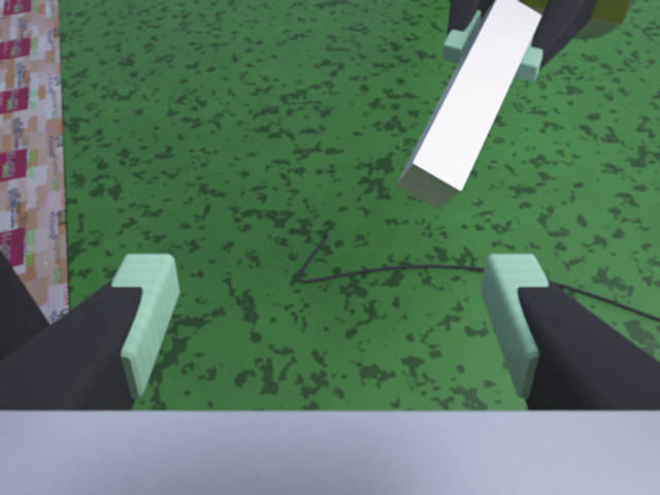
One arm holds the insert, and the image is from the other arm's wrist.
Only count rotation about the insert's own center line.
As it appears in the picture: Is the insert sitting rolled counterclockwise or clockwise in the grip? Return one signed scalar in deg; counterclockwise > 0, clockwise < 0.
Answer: -23

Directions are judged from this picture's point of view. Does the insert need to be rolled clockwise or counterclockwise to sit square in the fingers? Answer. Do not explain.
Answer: Counterclockwise

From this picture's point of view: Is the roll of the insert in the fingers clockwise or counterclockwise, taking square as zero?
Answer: Clockwise

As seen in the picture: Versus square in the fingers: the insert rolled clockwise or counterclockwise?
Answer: Clockwise

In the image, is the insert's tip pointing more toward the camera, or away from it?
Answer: Toward
